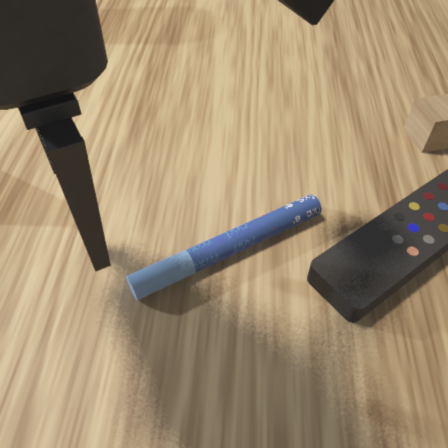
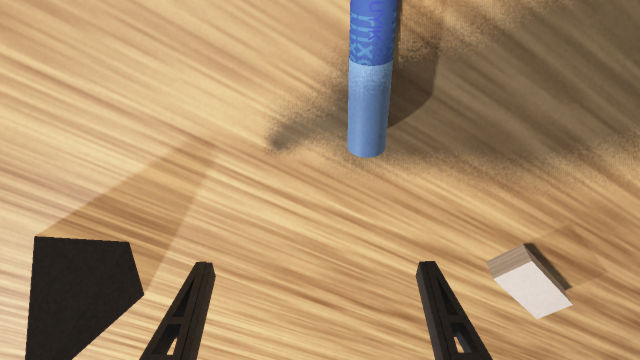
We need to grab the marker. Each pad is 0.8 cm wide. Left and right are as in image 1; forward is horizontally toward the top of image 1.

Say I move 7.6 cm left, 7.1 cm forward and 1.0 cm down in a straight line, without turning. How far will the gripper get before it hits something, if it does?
All the way
